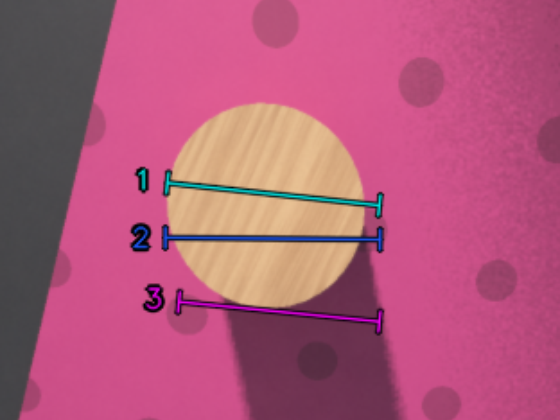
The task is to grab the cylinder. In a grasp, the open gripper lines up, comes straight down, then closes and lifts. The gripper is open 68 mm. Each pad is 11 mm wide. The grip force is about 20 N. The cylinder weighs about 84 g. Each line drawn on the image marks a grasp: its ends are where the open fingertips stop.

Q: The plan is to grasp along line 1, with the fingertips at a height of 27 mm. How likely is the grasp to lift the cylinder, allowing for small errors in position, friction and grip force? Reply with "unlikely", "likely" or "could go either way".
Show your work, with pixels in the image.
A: Open fingertips: [167, 182] and [379, 205]
Way in: clear.
The fingers overlap it by 31 mm from their tips.
Width at the pads: 55 mm
Once gripped, the pads press on it head-on.
Weight: about 84 g
Center of mass: [273, 203], 3 mm horizontally from the middle of where it's gripped
The pads can hold that.
Answer: likely
